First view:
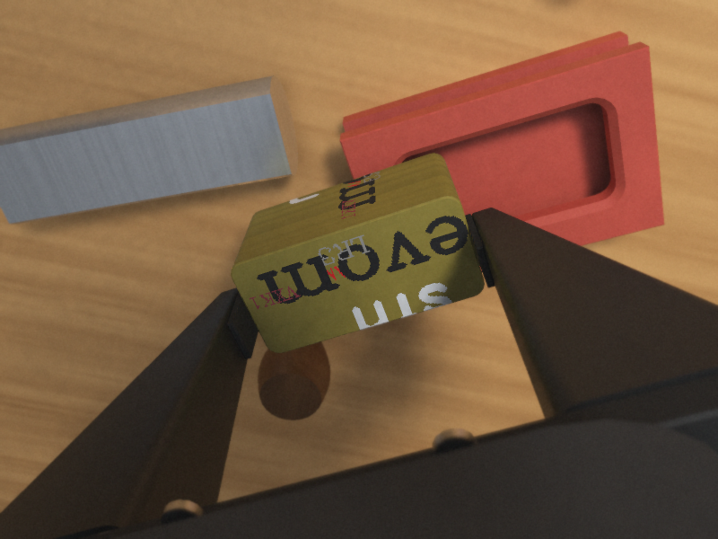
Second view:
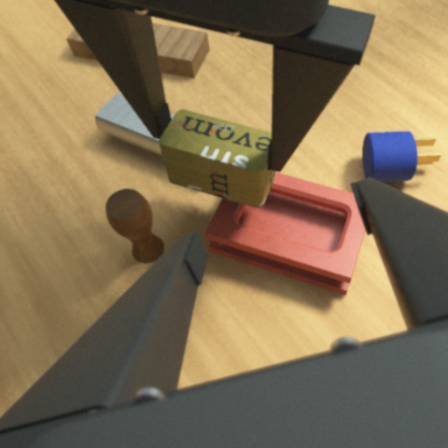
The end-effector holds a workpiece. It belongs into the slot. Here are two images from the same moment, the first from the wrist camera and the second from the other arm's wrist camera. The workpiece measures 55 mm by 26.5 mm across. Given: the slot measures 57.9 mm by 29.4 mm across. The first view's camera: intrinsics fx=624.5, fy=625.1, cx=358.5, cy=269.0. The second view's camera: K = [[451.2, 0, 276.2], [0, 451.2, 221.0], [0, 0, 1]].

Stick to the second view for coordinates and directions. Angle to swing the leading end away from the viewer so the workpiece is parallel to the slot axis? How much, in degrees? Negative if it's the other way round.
1
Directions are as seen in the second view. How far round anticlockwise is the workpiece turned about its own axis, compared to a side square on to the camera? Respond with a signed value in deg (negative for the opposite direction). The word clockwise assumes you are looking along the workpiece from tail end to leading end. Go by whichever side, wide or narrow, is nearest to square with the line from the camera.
-26
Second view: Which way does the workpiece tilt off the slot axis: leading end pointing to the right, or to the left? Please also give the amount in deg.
Left, 3 degrees
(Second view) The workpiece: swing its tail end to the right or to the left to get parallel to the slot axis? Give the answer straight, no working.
Left
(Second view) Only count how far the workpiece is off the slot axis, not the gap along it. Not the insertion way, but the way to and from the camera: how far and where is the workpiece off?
21.0 mm too far from the camera
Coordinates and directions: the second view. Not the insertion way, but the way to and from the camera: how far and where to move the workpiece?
21.0 mm closer to the camera
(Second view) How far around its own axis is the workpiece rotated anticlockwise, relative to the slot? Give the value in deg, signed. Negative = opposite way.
2
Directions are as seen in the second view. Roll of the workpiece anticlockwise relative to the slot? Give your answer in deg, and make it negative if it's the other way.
2
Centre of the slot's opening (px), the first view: [508, 181]
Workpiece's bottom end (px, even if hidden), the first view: [358, 225]
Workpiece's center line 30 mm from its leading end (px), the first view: [358, 277]
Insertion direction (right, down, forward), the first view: [0.03, -0.51, 0.86]
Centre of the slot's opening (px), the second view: [292, 214]
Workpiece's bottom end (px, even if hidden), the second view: [222, 177]
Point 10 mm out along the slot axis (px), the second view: [293, 204]
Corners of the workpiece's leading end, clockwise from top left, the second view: [186, 148], [276, 173], [261, 209], [167, 182]
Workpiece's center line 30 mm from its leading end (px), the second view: [218, 140]
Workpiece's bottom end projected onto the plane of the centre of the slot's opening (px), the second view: [224, 188]
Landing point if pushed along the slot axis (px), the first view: [359, 209]
